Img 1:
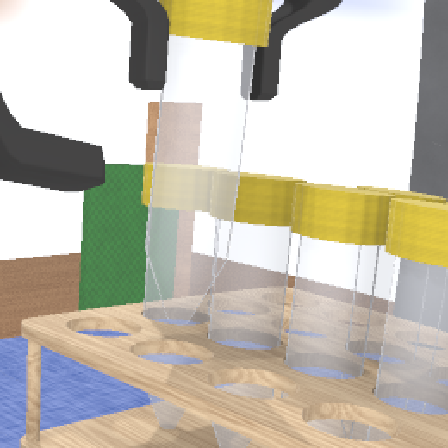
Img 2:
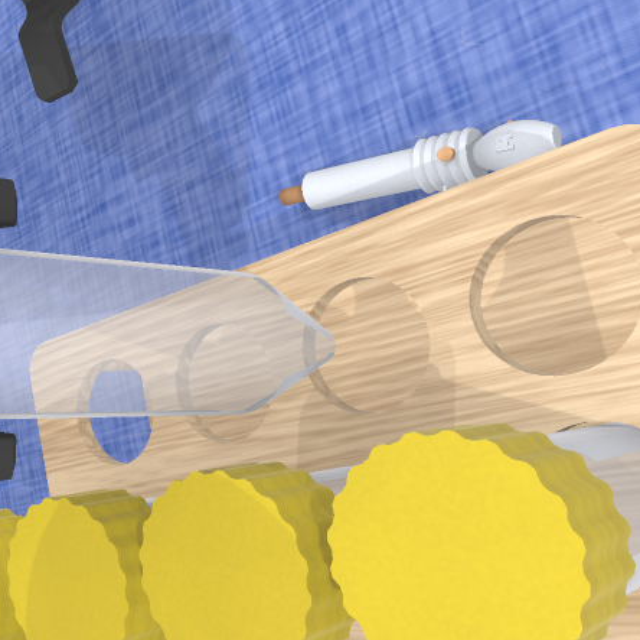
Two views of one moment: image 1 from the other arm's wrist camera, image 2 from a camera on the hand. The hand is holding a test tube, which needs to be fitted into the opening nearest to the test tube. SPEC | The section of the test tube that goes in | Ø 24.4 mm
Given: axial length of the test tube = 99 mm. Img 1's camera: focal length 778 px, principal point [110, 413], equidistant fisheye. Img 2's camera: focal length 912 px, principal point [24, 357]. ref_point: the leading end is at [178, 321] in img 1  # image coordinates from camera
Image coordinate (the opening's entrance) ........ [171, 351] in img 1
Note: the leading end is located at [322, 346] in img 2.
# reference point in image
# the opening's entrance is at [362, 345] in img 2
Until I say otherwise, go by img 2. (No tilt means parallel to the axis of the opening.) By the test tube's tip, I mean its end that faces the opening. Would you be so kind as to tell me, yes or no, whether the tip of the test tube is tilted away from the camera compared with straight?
No

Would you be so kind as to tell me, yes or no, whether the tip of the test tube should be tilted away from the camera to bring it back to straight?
Yes

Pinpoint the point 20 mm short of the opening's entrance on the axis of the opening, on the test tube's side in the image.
[303, 346]

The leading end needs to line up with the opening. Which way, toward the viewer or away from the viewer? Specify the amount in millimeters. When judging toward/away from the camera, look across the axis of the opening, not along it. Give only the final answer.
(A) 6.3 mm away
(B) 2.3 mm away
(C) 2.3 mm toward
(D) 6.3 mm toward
C

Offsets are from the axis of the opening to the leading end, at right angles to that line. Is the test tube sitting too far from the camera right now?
Yes

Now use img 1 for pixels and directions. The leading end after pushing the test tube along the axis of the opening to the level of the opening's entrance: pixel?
[175, 353]

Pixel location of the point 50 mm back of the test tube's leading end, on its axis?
[197, 158]

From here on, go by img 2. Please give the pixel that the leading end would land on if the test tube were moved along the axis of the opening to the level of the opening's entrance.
[351, 346]

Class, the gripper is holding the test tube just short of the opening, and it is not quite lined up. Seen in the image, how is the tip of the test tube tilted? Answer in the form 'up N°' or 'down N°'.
down 2°

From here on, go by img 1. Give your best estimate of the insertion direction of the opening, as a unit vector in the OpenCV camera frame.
[-0.05, 0.93, 0.36]

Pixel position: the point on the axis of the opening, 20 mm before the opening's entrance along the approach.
[176, 288]

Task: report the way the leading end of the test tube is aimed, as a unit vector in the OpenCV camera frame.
[-0.08, 0.87, 0.49]

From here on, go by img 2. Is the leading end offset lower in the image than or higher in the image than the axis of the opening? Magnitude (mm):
0.0 mm

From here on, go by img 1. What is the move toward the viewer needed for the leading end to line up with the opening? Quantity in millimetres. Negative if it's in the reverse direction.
-1.9

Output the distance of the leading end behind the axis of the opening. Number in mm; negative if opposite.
-1.9
